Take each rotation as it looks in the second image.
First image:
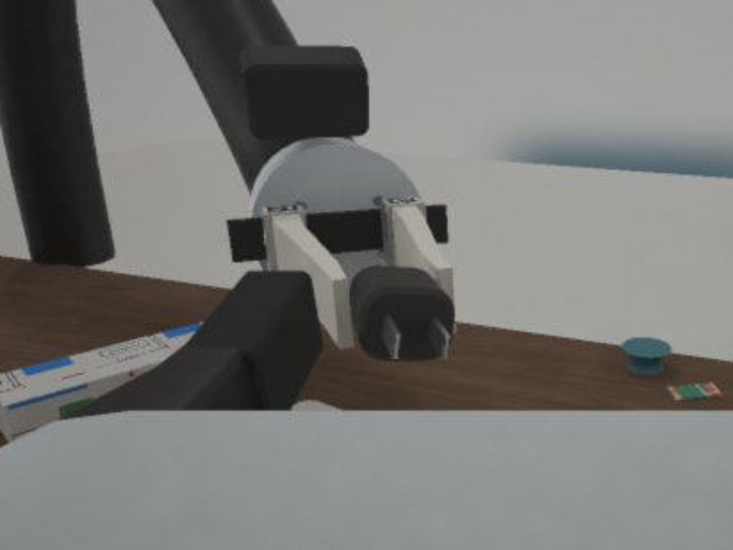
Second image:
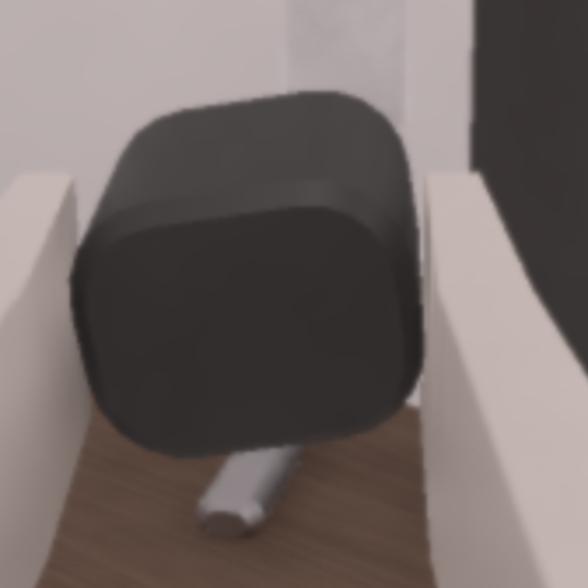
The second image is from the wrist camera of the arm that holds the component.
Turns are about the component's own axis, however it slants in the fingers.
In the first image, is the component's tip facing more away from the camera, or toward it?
Toward

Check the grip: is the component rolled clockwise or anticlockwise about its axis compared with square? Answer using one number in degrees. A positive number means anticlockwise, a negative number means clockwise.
9
